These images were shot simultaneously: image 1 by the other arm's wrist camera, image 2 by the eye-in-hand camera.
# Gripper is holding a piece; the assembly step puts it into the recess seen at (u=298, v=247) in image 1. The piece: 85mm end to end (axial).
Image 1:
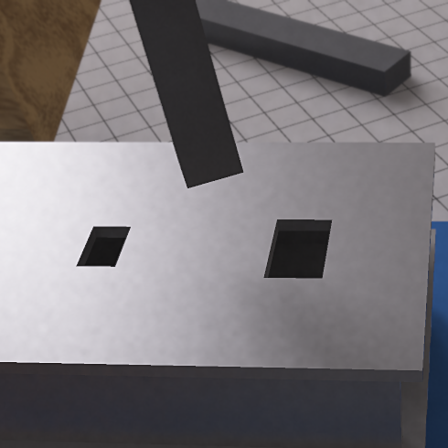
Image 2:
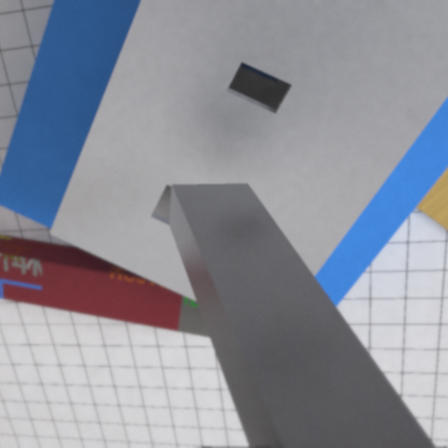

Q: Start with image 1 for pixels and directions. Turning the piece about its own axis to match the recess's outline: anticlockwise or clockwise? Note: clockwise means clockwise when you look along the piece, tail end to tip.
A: Clockwise
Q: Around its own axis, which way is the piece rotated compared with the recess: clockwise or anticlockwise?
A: Anticlockwise
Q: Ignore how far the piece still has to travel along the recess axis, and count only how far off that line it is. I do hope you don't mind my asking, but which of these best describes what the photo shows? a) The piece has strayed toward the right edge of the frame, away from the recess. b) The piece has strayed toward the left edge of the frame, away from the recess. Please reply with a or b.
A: b
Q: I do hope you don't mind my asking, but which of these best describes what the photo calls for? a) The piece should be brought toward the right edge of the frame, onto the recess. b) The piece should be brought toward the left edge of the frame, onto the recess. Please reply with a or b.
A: a
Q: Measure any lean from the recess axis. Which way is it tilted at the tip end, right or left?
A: right
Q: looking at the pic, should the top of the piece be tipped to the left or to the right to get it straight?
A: right
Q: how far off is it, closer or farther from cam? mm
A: farther, 3.2 mm
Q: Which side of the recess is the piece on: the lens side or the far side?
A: the far side
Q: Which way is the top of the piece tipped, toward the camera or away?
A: away
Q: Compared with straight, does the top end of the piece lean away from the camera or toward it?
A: away
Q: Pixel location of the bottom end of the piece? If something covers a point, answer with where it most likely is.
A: (210, 168)
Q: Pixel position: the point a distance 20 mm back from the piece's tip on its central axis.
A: (172, 39)
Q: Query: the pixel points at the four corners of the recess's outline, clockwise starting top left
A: (277, 219), (332, 219), (322, 278), (263, 277)
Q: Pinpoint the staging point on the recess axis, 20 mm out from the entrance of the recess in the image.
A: (287, 142)
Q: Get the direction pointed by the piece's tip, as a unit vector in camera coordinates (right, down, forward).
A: [0.22, 0.87, 0.45]
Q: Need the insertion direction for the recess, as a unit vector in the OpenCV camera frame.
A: [0.05, 0.73, 0.68]
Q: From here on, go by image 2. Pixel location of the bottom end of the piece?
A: (208, 204)
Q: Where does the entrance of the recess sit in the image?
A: (189, 215)
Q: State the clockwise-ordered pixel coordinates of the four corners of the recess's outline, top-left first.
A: (166, 184), (230, 213), (211, 244), (150, 216)
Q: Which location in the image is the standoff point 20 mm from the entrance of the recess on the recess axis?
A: (177, 264)
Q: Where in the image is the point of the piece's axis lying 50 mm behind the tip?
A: (294, 370)
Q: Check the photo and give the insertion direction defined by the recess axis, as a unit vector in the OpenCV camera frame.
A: [0.23, -0.50, 0.83]
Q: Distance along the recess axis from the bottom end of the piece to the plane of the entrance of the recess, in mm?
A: 15.2 mm
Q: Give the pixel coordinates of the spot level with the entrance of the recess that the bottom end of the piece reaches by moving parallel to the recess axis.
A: (215, 170)
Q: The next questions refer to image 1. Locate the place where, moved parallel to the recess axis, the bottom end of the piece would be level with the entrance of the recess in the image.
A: (223, 246)
